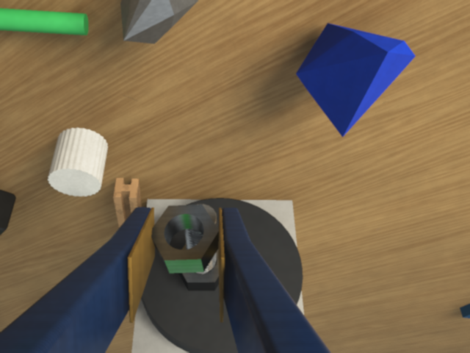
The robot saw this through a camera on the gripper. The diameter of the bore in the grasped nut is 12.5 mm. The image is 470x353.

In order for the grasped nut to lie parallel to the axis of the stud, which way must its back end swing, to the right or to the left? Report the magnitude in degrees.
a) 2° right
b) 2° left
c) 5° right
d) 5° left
c
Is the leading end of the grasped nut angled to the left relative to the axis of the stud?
No
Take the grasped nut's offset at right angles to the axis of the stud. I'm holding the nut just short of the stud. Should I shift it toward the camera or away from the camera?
I should shift it away from the camera.
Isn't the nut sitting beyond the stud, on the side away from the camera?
No
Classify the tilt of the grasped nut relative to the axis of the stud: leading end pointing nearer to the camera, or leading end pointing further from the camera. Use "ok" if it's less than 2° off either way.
ok
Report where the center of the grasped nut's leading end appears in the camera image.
[188, 245]
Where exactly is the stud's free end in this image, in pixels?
[200, 217]
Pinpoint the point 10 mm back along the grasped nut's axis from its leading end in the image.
[184, 231]
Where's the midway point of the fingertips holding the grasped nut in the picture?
[186, 232]
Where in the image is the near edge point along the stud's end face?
[201, 232]
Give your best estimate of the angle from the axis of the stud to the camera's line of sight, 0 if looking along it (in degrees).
29°
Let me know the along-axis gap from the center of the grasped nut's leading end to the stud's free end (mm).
1 mm
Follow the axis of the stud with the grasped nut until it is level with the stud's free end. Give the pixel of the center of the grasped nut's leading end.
[188, 247]
